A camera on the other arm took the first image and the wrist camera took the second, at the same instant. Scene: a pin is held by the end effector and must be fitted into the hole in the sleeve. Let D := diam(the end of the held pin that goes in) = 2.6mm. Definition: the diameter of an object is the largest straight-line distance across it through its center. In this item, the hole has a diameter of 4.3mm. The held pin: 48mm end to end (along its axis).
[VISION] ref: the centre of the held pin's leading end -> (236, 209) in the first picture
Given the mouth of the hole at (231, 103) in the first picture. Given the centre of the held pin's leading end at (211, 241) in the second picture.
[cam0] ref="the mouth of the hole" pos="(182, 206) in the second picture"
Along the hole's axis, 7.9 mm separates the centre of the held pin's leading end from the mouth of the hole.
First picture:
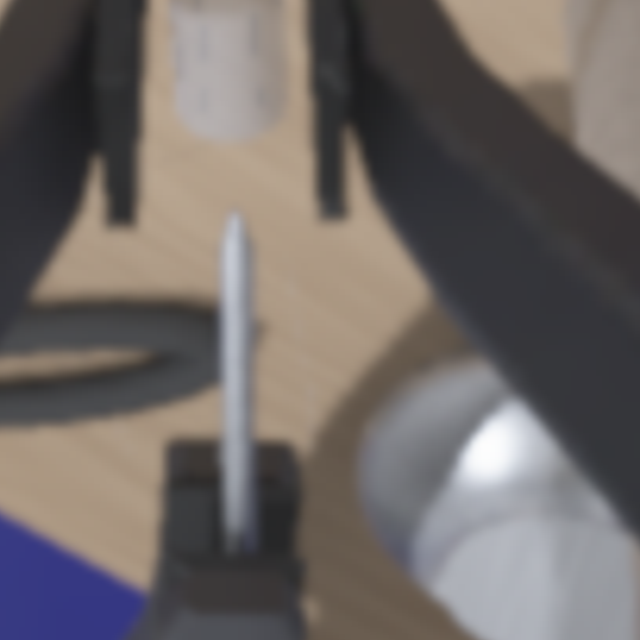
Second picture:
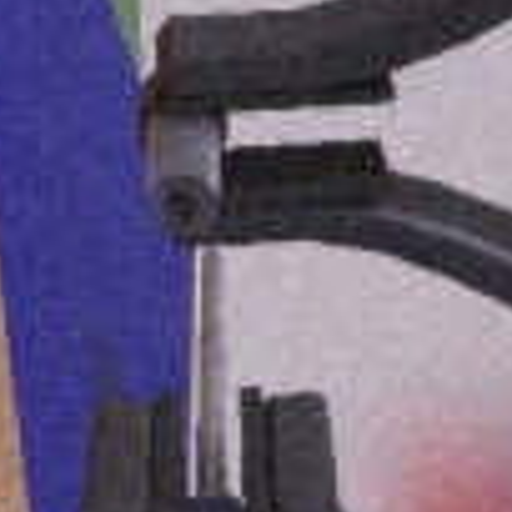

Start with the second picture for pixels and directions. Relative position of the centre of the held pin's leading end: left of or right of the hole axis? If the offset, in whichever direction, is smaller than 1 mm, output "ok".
right
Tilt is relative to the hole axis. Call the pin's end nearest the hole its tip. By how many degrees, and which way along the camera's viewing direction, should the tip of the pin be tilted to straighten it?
2° toward the camera
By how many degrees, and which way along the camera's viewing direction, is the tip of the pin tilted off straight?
2° away from the camera
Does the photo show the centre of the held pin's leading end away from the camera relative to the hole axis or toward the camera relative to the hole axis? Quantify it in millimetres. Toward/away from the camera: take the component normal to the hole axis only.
0.1 mm toward
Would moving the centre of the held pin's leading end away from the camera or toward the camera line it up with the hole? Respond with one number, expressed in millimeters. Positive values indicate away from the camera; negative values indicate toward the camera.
0.1
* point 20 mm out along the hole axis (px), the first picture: (240, 286)
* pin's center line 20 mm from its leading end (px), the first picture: (238, 385)
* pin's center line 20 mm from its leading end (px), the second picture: (212, 341)
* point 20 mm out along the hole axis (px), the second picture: (180, 302)
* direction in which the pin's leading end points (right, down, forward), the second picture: [-0.01, -0.52, 0.85]
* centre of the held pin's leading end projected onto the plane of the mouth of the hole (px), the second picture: (211, 205)
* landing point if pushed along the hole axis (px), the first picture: (232, 133)
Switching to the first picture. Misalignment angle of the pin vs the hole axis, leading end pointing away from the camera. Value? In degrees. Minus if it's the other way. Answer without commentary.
0
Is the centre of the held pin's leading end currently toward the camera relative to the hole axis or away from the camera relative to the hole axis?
toward
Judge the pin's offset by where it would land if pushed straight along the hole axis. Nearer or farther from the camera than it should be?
nearer
